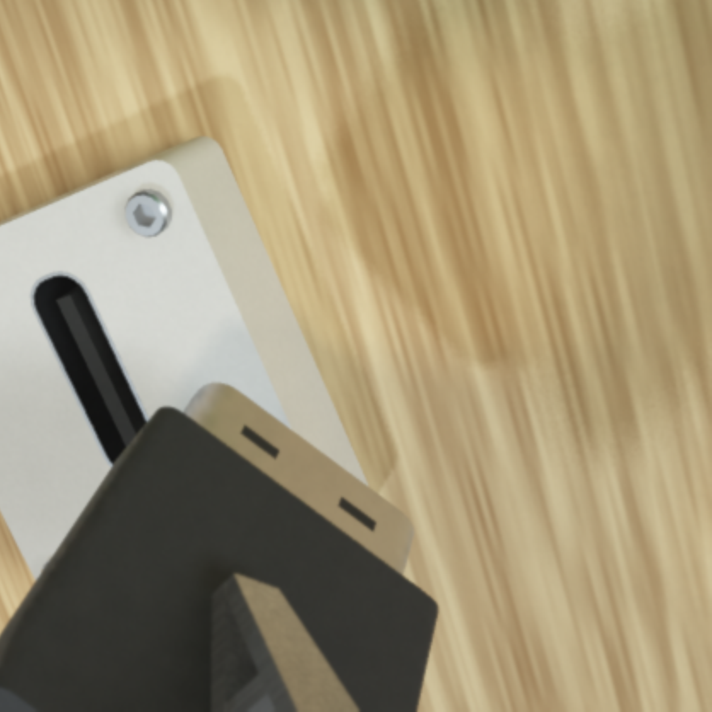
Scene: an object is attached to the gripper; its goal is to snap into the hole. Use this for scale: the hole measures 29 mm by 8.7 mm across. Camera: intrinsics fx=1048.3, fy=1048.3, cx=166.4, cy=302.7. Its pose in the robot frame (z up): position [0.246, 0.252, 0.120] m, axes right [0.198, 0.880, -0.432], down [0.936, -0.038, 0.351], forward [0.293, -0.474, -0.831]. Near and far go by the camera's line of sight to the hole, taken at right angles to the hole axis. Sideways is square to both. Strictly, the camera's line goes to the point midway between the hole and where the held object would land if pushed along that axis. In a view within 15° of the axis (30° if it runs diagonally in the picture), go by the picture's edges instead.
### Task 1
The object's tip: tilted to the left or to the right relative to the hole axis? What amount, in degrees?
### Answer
left, 8 degrees

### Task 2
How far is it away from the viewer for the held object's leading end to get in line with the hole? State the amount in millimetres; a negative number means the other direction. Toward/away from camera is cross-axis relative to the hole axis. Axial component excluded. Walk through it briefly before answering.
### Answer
Tip at (300, 469), hole at (96, 376)
Gap along the axis ≈ 12.5 mm
Pushed straight in, it lands at (334, 419)
Its miss has a component of 132.0 px toward the viewer
Scale that way ≈ 6.49 px/mm
Offset = 132.0 / 6.49 = 20.3 mm
=> 20.3

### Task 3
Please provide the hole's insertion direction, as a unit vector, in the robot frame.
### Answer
[0.00, 0.00, -1.00]

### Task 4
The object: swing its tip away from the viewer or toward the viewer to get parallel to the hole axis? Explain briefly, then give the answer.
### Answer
Tip at (300, 469)
30 mm back along its center line: (209, 680)
If it were straight, that would be at (185, 639)
The difference has a component of 14.9 px away from the viewer
At about 8.34 px/mm, that's 14.9 / 8.34 = 1.8 mm
Its rear end leans asin(1.8 / 30) = 3° that way, so its tip points toward the viewer
=> away

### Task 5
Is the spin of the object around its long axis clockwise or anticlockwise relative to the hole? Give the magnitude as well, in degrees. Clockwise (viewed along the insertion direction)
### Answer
anticlockwise, 29 degrees

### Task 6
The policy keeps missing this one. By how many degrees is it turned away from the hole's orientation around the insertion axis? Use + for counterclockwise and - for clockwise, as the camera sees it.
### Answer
29°

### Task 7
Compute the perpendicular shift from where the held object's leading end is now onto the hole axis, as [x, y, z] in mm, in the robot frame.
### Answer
[-5.6, -31.9, 0.0]

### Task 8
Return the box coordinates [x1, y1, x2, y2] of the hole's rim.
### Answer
[34, 276, 159, 473]

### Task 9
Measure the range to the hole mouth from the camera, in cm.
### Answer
13.9 cm

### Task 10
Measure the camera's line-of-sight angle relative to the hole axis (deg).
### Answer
39 degrees

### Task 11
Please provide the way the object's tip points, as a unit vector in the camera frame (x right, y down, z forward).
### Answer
[0.36, -0.48, 0.80]

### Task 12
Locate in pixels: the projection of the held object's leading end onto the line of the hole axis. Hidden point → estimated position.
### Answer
(46, 418)
